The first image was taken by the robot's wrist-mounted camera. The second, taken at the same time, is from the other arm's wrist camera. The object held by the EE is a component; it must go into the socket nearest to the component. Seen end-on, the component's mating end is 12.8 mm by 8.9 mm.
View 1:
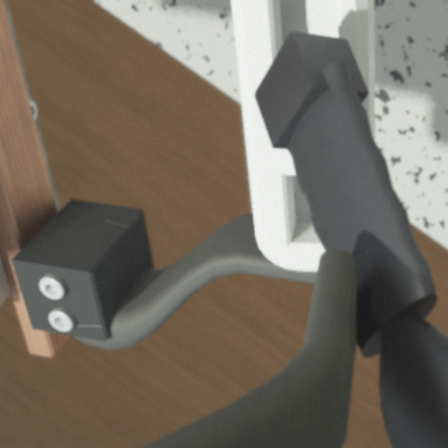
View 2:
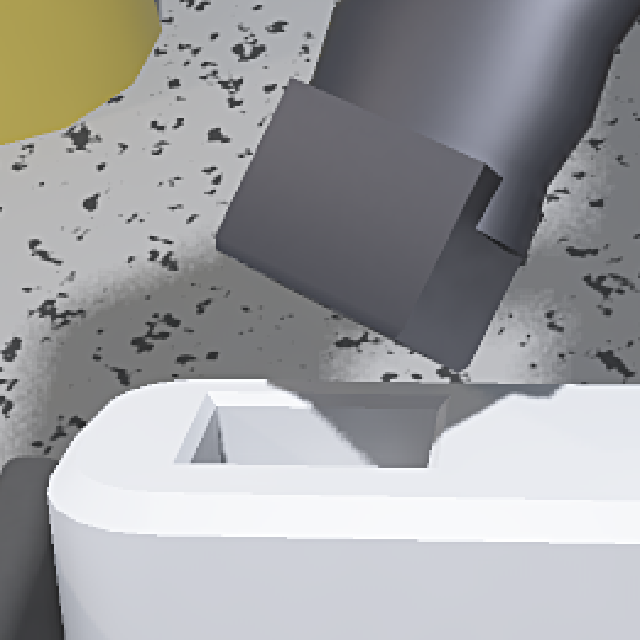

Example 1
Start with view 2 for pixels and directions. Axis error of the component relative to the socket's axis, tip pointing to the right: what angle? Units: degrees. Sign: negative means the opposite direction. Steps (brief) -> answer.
Tip at (339,312)
10 mm back along its center line: (420,146)
If it were straight, that would be at (331,130)
The difference has a component of 89.8 px to the right
At about 18.69 px/mm, that's 89.8 / 18.69 = 4.8 mm
Its rear end leans asin(4.8 / 10) = 29° that way, so its tip points to the left
Final answer: -29
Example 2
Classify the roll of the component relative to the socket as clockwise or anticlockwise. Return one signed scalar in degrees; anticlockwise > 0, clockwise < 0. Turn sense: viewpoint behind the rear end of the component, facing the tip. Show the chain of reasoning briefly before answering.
Across its tip, its midline runs from (254,270) to (427,357)
Matched to the socket, that would run from (238,261) to (438,363)
So it's rolled about 27° clockwise
Final answer: -27
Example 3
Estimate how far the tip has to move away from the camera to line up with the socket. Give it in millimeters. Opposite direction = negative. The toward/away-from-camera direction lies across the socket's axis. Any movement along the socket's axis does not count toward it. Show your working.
View 2: tip at (339,312), socket at (316,428)
View 1: tip at (298,65), socket at (305,34)
Let g be the gap along the axis, d the offset away from view 2's camera, and s the offset to the right in view 2
s ≈ 1.5 mm
In view 2 it looks 6.2 mm out along the axis: 0.92 g + 0.39 d = 6.2
In view 1 it looks 0.3 mm across the axis (right is positive): 0.89 d + 0.45 s = 0.3
Solving: g = 6.9 mm, d = -0.4 mm
Final answer: 0.4
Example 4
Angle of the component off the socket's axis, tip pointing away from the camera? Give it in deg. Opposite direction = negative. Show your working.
If it were straight, the component would be seen about 71° from end-on
It's seen about 91° from end-on
Its rear end leans 91 - 71 = 20° further from the camera, so its tip points nearer to the camera
Final answer: -20
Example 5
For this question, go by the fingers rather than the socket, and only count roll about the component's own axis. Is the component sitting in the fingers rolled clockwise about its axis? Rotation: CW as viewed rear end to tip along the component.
Yes
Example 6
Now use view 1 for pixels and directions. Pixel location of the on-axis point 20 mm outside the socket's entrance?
(287,96)
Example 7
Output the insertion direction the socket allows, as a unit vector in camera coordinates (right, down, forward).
[0.03, -0.62, 0.79]
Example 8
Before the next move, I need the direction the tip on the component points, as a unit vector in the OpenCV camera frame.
[-0.33, -0.86, 0.39]
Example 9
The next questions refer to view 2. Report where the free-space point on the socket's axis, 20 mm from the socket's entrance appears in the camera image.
(299,69)
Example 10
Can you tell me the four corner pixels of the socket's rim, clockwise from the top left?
(215,395), (438,399), (426,463), (186,459)
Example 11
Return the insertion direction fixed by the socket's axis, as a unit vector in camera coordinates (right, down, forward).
[0.00, 0.88, 0.48]
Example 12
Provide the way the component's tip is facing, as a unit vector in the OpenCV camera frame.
[-0.45, 0.89, 0.08]
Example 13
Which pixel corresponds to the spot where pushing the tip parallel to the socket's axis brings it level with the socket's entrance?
(343,430)
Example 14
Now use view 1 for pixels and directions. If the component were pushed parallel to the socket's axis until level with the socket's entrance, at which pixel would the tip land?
(304,45)
